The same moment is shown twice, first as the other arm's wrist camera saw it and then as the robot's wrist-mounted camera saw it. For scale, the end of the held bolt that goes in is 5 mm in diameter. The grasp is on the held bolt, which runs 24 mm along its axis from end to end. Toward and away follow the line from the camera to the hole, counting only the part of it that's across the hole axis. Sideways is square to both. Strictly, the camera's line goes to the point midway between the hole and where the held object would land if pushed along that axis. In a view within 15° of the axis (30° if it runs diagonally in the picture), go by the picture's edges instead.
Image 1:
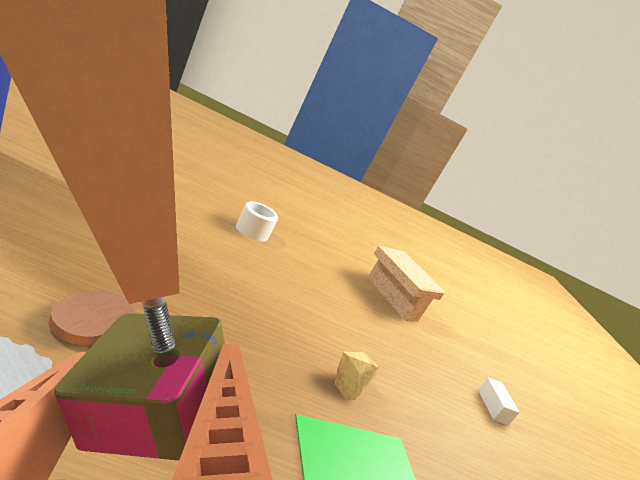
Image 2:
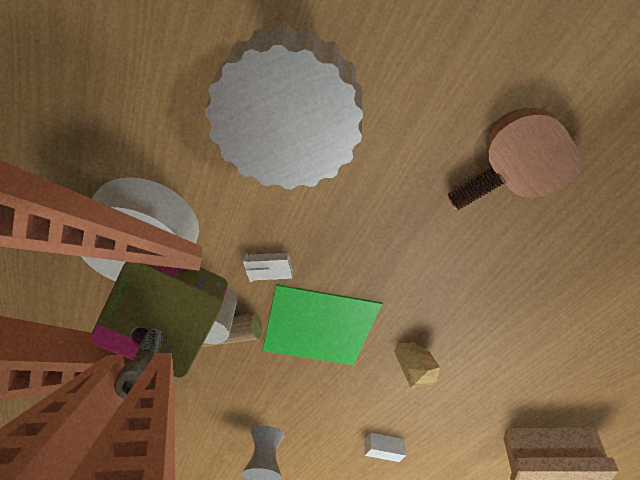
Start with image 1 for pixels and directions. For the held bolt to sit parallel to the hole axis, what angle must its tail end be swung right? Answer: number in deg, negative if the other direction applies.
-1.0
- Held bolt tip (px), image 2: [155, 336]
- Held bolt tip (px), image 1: [164, 346]
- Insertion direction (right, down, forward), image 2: [-0.09, -0.26, 0.96]
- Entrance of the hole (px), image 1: [165, 358]
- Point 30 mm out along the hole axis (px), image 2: [100, 402]
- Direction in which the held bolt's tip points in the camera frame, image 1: [0.05, 0.92, 0.40]
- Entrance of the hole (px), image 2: [141, 336]
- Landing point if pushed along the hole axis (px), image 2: [155, 336]
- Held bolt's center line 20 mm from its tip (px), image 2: [136, 376]
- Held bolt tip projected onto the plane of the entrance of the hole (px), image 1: [164, 347]
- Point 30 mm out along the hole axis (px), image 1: [134, 232]
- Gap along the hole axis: 0.2 mm
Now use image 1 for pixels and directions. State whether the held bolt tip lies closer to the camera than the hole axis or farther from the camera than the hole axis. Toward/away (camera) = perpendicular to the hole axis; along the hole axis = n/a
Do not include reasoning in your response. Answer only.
Farther
